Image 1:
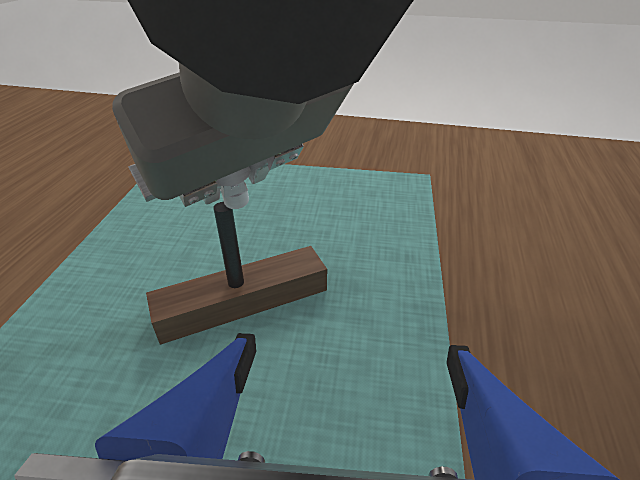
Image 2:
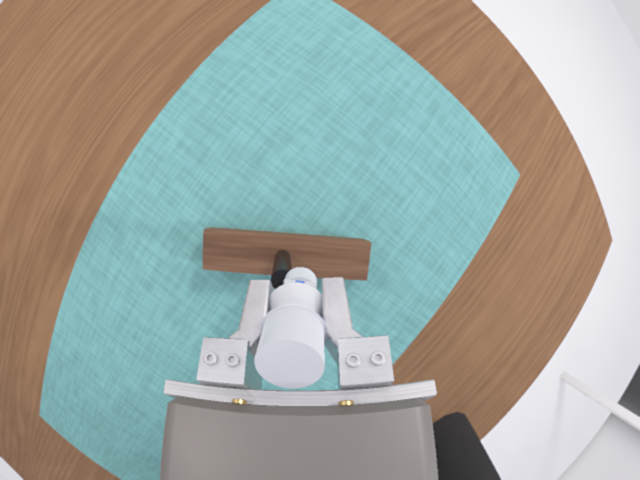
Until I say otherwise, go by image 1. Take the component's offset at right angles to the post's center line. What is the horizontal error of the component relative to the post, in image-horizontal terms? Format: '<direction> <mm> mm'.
right 9 mm

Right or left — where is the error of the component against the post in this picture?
Right

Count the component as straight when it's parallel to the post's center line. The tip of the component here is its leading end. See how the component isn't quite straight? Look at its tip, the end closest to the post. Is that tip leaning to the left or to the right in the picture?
Right

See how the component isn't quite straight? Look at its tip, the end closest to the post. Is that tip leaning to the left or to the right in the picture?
Right

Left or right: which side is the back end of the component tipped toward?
Left

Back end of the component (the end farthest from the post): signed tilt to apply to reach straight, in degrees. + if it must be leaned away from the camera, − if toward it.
14°

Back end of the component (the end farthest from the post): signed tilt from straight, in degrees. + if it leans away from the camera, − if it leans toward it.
-14°

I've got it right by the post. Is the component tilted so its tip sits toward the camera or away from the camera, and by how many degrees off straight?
Tip away from the camera, 14°

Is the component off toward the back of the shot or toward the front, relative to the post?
Toward the back

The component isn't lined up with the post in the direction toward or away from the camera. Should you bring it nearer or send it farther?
Nearer

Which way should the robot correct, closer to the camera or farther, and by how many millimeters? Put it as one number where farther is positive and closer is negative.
-2 mm
